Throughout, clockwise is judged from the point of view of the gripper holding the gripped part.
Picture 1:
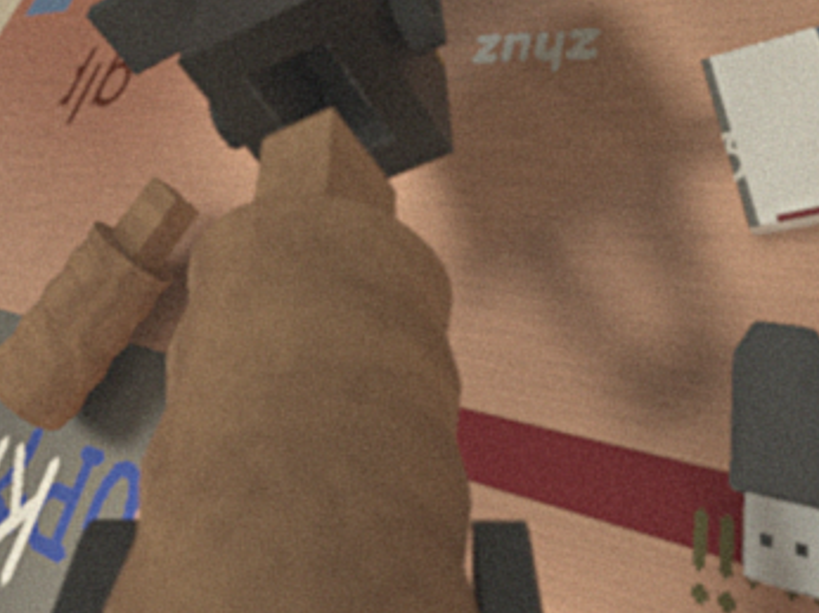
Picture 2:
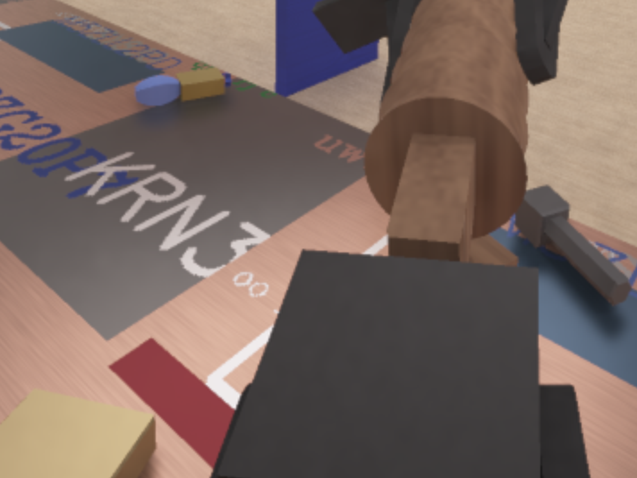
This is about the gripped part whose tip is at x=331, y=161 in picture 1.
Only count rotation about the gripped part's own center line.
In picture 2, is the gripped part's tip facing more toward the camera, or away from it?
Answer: toward
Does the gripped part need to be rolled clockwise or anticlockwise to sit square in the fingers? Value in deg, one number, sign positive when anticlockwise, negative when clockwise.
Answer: -28.8
